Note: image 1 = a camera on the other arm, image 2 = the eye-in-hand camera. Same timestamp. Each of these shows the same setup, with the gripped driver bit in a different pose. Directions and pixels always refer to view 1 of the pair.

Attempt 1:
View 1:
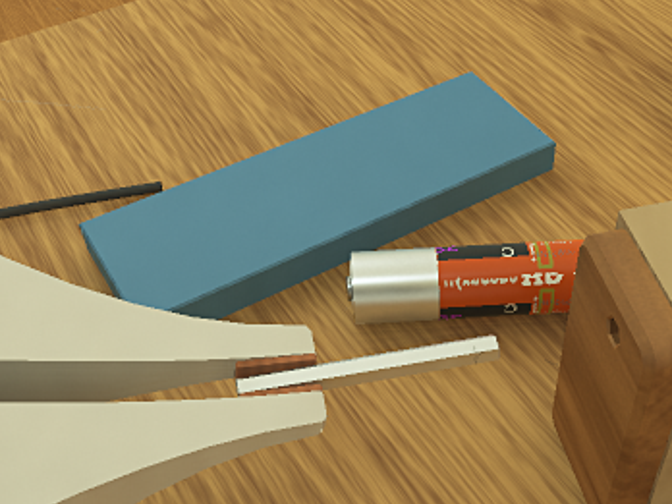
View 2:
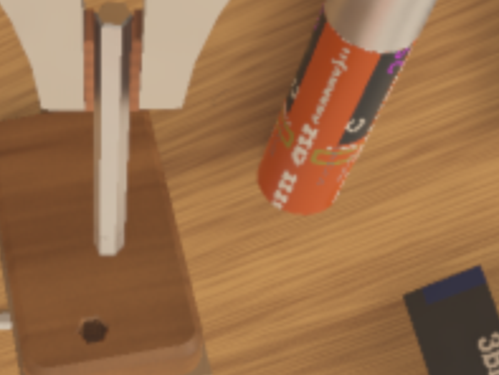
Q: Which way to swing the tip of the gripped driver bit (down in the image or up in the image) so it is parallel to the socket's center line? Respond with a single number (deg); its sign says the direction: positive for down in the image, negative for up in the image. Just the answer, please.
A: -2
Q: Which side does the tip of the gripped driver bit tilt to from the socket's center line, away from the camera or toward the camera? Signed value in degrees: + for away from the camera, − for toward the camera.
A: 0
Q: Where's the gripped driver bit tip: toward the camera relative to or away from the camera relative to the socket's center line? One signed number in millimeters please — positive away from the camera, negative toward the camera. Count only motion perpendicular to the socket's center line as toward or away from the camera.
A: +4.3

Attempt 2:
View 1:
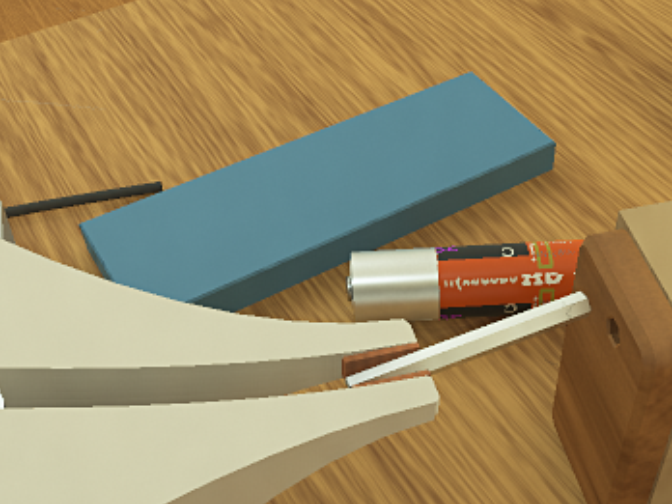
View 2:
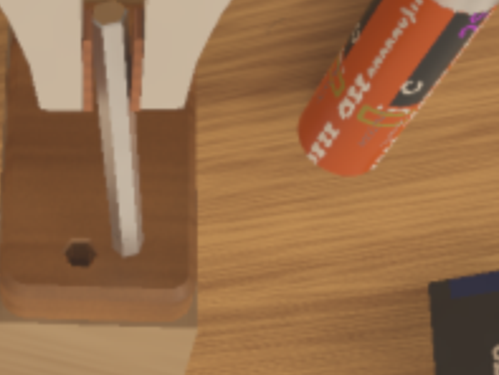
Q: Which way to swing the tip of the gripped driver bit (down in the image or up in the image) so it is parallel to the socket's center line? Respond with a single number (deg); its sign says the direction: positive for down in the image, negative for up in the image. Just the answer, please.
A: +9
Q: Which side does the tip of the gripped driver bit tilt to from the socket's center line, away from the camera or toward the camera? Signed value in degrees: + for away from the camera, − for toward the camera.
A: +1
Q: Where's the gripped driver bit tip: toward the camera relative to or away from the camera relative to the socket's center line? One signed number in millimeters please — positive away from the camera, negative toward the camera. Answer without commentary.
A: +5.0
